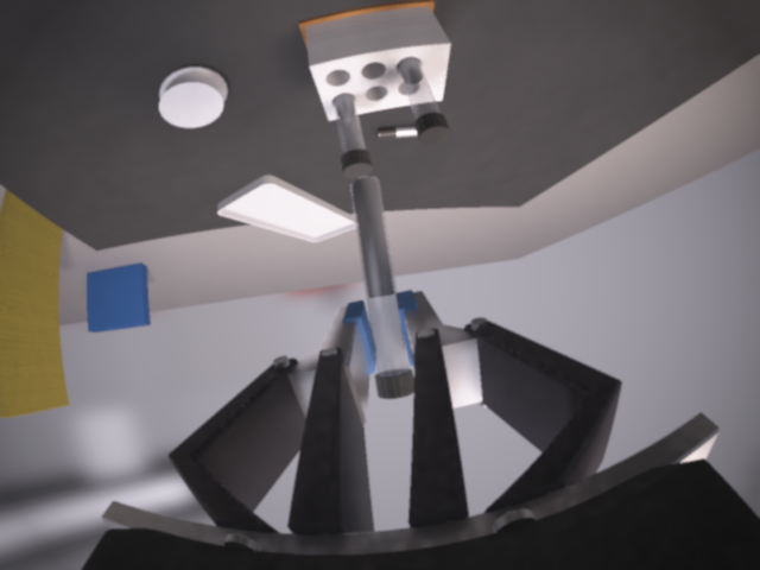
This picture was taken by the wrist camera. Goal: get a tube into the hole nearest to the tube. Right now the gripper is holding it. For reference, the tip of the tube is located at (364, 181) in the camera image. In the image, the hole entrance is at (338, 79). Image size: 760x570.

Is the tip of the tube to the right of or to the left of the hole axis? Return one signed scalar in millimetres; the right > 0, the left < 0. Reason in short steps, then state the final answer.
Tip at (364, 181), hole at (338, 79)
Gap along the axis ≈ 71.7 mm
Pushed straight in, it lands at (342, 76)
Its miss has a component of 5.0 px to the right
Scale that way ≈ 1.77 px/mm
Offset = 5.0 / 1.77 = 2.8 mm
=> 2.8

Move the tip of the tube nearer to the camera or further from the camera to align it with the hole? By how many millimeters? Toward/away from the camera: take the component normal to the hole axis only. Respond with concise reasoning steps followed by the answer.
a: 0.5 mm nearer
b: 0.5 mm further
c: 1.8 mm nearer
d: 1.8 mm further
Tip at (364, 181), hole at (338, 79)
Gap along the axis ≈ 71.7 mm
Pushed straight in, it lands at (342, 76)
Its miss has a component of 2.2 px nearer to the camera
Scale that way ≈ 1.2 px/mm
Offset = 2.2 / 1.2 = 1.8 mm
=> d

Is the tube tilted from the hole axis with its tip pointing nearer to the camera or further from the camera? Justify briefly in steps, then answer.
If it were straight, the tube would be seen about 63° from end-on
It's seen about 66° from end-on
Its rear end leans 66 - 63 = 3° further from the camera, so its tip points nearer to the camera
=> nearer

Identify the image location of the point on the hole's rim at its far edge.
(339, 87)

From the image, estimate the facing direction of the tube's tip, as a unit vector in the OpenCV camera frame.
[-0.15, -0.98, 0.09]

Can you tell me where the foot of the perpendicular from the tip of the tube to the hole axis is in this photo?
(358, 184)
